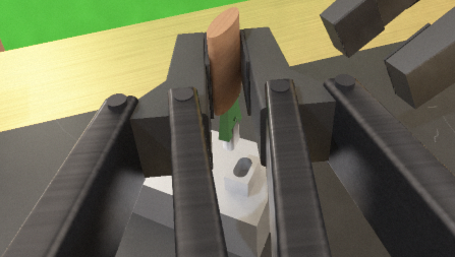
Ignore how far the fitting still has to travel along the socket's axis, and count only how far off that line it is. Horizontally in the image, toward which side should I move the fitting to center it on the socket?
The right.
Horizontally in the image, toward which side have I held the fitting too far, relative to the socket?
The left.
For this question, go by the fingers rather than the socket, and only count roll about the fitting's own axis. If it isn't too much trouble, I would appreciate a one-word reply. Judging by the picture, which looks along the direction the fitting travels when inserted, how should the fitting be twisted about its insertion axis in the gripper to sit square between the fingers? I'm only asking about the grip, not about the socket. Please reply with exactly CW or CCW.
CCW
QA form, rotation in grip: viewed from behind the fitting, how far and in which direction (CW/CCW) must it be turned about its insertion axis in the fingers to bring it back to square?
25.7° CCW
